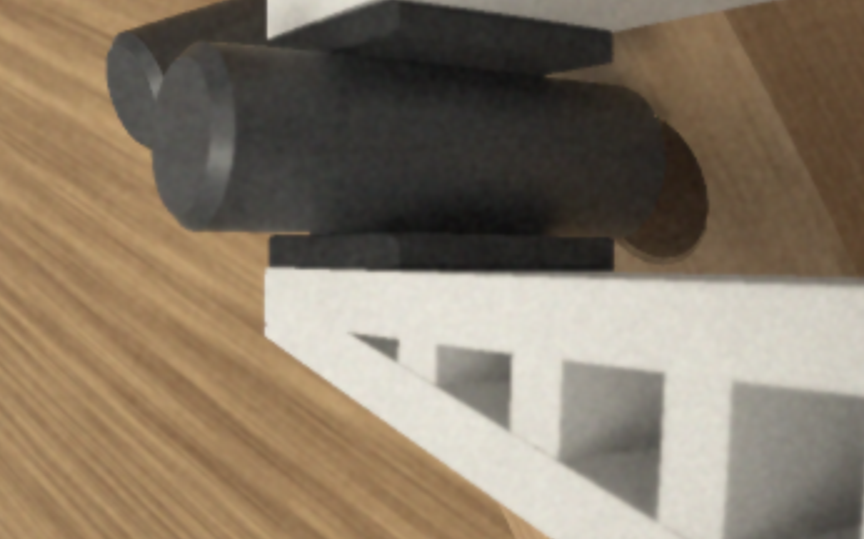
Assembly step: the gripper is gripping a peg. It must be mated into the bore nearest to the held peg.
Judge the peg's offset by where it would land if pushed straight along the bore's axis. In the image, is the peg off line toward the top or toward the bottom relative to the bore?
Toward the top
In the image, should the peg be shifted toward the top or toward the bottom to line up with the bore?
Toward the bottom
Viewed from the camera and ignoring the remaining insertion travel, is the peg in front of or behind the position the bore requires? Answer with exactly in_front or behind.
in_front
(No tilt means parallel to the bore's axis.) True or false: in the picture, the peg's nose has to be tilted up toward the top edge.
True
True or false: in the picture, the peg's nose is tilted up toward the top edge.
False
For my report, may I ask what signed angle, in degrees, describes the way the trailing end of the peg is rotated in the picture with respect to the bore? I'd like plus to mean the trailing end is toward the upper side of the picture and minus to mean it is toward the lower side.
+21°
